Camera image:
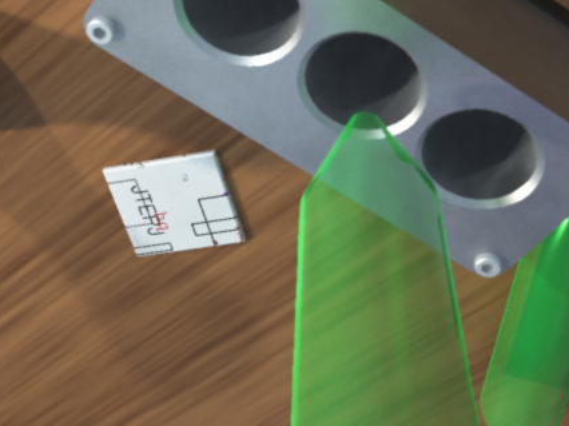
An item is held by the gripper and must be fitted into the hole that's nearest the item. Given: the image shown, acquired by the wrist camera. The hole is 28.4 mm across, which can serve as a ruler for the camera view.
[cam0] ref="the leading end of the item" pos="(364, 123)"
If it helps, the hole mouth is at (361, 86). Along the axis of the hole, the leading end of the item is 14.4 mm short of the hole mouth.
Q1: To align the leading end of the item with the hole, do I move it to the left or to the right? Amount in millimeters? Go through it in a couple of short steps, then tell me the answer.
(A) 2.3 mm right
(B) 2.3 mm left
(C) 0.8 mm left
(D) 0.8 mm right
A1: Tip at (364, 123), hole at (361, 86)
Gap along the axis ≈ 14.4 mm
Pushed straight in, it lands at (372, 83)
Its miss has a component of 9.6 px to the right
Scale that way ≈ 4.2 px/mm
Offset = 9.6 / 4.2 = 2.3 mm
Answer: B
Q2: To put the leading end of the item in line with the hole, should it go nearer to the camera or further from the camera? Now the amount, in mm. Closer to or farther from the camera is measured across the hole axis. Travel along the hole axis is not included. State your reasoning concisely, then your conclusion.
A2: Tip at (364, 123), hole at (361, 86)
Gap along the axis ≈ 14.4 mm
Pushed straight in, it lands at (372, 83)
Its miss has a component of 5.9 px nearer to the camera
Scale that way ≈ 3.4 px/mm
Offset = 5.9 / 3.4 = 1.7 mm
Answer: further, 1.7 mm
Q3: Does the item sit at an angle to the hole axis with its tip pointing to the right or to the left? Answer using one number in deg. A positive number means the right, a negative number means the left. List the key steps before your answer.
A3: Tip at (364, 123)
50 mm back along its center line: (378, 335)
If it were straight, that would be at (325, 329)
The difference has a component of 53.9 px to the right
At about 6.23 px/mm, that's 53.9 / 6.23 = 8.7 mm
Its rear end leans asin(8.7 / 50) = 10° that way, so its tip points to the left
Answer: -10
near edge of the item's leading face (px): (367, 111)
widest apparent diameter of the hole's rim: 119 px
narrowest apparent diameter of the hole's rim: 96 px
